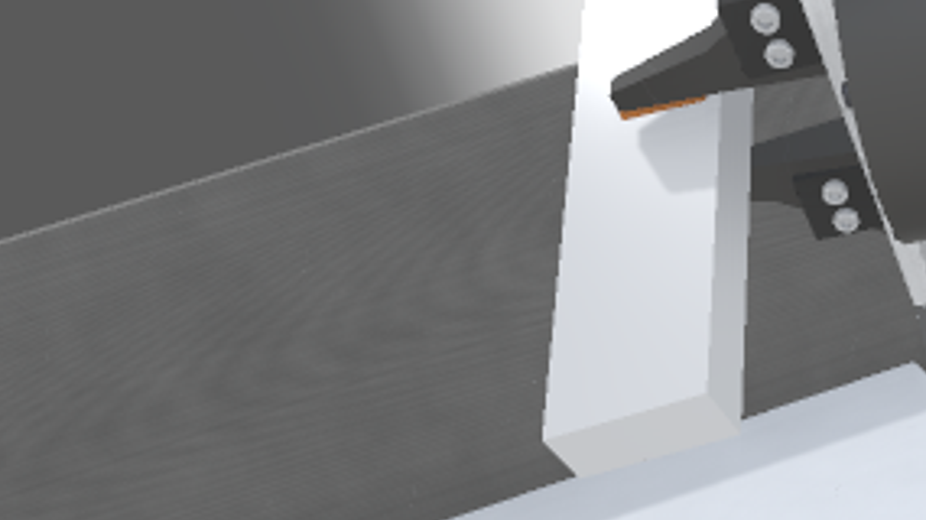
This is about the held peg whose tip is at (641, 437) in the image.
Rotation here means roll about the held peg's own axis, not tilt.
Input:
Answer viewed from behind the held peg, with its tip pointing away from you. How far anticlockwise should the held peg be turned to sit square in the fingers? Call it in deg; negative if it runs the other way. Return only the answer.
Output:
7
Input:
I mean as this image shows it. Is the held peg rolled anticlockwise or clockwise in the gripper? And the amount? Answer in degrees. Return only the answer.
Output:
anticlockwise, 7°
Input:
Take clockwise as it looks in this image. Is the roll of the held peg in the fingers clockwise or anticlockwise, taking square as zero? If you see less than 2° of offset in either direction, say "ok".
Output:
anticlockwise
